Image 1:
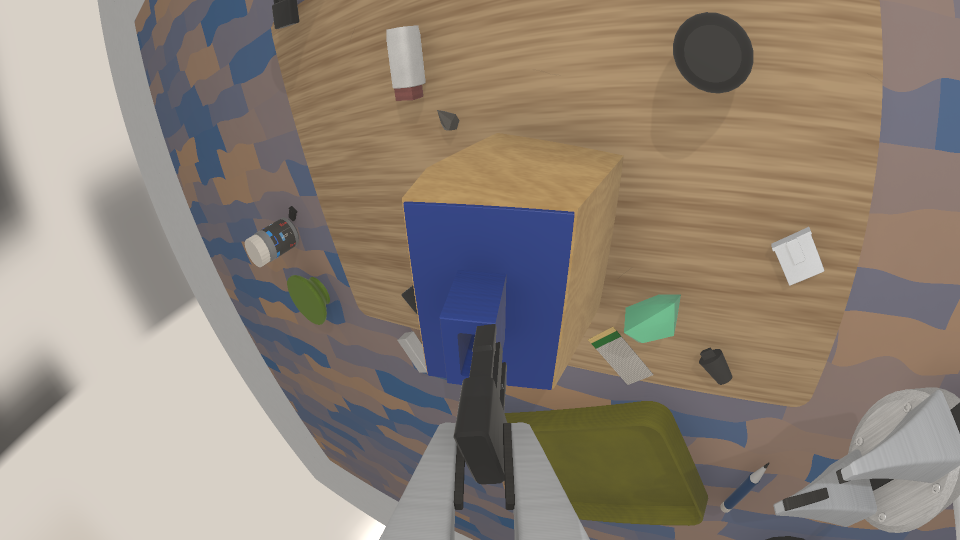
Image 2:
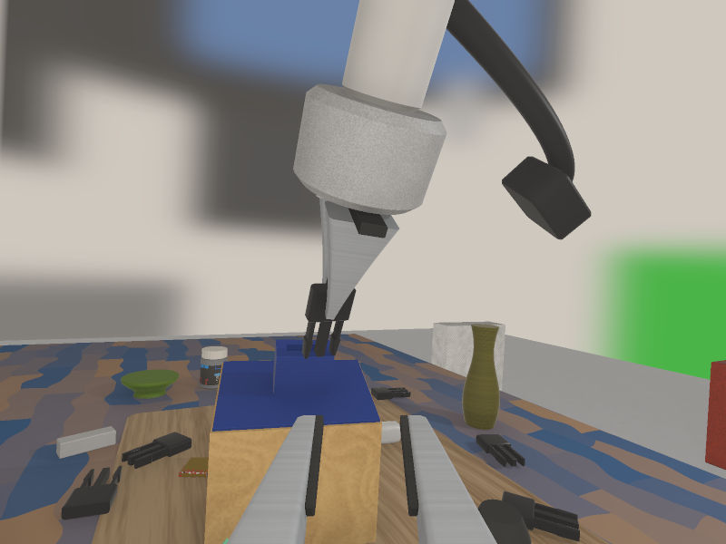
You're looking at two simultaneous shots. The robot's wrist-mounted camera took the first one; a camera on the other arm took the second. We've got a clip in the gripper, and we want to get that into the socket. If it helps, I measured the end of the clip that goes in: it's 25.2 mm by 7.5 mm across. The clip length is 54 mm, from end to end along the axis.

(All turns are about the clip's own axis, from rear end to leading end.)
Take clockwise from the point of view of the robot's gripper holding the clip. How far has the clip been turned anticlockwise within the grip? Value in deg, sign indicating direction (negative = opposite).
13

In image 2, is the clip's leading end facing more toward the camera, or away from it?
away

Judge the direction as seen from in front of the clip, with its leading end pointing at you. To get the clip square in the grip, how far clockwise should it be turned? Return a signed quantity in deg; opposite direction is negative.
-13
